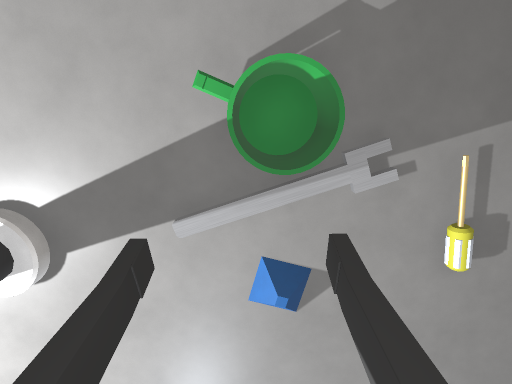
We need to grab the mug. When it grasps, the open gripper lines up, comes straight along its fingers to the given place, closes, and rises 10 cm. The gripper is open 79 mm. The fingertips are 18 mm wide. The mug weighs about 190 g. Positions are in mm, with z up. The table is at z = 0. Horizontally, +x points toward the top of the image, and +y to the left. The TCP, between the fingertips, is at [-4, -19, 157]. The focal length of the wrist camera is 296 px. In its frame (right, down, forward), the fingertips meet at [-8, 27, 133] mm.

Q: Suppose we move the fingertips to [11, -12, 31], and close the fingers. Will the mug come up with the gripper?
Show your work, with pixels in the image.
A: Open fingertips: [192, 169] and [286, 166]
Their height above the table: 31 mm
Way in: a finger hits the mug at [288, 168].
Answer: No.
